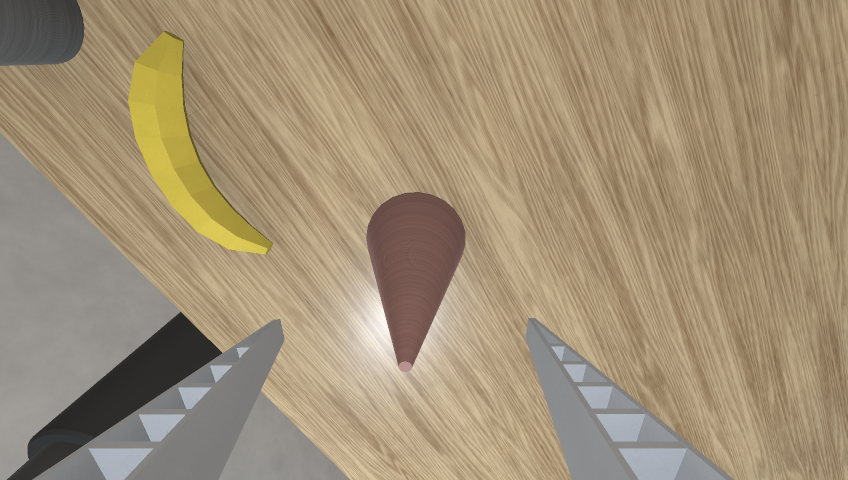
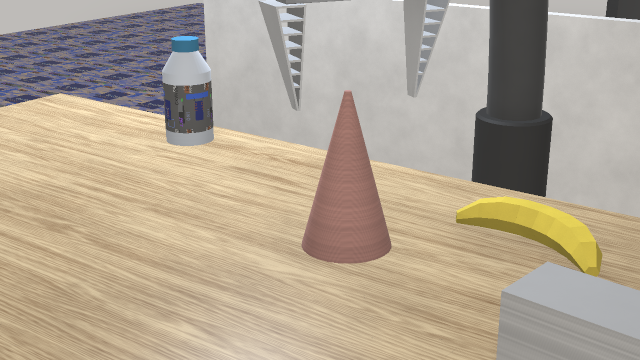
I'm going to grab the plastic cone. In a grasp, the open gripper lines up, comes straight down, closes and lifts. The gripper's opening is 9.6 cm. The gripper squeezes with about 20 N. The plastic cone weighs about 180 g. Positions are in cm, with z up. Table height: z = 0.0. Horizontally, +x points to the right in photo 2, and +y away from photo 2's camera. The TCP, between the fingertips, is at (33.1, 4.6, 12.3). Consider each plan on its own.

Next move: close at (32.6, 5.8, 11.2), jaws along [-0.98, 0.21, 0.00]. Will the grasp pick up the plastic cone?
Yes.

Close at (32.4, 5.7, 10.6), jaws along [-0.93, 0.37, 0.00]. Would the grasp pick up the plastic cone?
Yes.

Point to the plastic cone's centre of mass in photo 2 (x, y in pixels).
(346, 205)

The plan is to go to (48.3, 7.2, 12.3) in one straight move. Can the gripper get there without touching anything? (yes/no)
yes

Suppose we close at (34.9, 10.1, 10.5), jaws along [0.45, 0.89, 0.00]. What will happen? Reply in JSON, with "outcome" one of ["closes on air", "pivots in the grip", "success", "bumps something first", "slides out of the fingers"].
{"outcome": "bumps something first"}

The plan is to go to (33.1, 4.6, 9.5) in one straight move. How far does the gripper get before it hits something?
All the way

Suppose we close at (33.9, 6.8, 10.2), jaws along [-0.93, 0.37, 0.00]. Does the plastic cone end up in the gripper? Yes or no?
No

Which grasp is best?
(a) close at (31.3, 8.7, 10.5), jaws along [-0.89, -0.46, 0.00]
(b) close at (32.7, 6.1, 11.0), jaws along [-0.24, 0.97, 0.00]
(b)

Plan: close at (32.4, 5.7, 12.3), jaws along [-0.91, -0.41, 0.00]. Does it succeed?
Yes

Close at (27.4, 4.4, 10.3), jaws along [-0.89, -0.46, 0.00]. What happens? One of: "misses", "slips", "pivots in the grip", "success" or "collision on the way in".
collision on the way in

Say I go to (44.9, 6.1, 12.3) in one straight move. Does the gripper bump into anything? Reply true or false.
false

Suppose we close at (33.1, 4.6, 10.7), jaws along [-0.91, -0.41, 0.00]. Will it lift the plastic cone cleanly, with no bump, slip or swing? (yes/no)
no

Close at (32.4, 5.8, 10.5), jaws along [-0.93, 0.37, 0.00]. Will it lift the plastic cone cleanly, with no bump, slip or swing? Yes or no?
Yes

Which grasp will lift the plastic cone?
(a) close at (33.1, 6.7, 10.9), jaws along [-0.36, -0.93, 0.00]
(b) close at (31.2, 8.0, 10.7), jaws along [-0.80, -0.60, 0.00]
(a)
